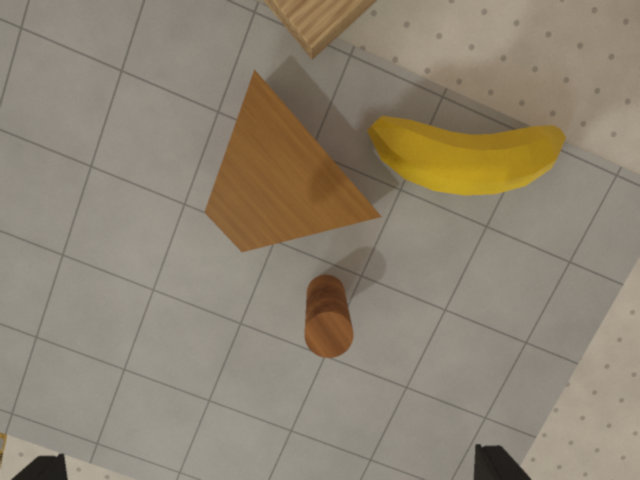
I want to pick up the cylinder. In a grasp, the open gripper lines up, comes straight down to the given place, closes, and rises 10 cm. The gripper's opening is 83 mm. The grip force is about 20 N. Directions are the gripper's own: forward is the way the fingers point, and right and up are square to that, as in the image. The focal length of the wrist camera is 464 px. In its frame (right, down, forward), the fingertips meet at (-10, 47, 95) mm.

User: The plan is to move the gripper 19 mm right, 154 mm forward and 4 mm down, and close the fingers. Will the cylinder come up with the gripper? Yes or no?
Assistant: No

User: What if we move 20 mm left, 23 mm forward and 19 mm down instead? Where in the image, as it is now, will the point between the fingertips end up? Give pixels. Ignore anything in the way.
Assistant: (204, 474)
